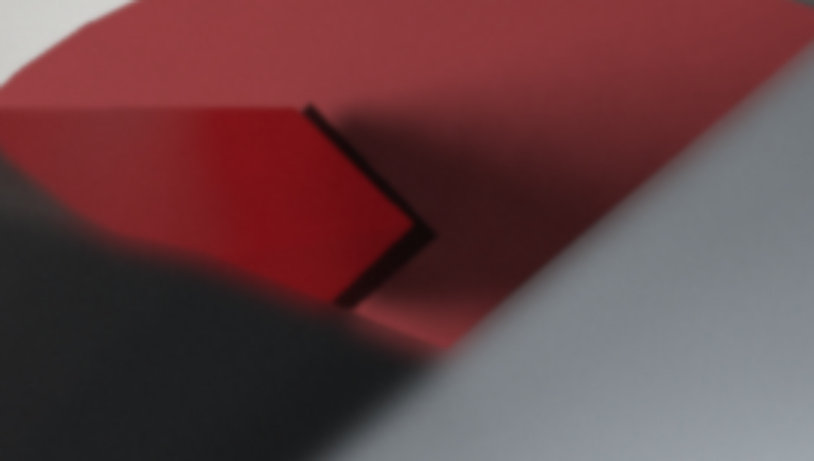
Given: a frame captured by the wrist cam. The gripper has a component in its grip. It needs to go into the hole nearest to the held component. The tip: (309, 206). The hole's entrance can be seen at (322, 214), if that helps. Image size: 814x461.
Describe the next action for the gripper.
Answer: Shift the component 0.9 mm toward the bottom of the picture and 1.0 mm away from the viewer. Then guide it straight in.
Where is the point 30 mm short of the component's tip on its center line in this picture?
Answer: (129, 231)
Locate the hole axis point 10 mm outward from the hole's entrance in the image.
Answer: (272, 222)
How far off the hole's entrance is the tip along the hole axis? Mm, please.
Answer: 4.5 mm
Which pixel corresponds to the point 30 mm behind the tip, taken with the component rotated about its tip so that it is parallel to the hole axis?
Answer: (128, 232)
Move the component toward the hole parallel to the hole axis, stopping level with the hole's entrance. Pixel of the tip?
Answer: (330, 203)
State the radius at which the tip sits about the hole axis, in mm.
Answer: 1.3 mm
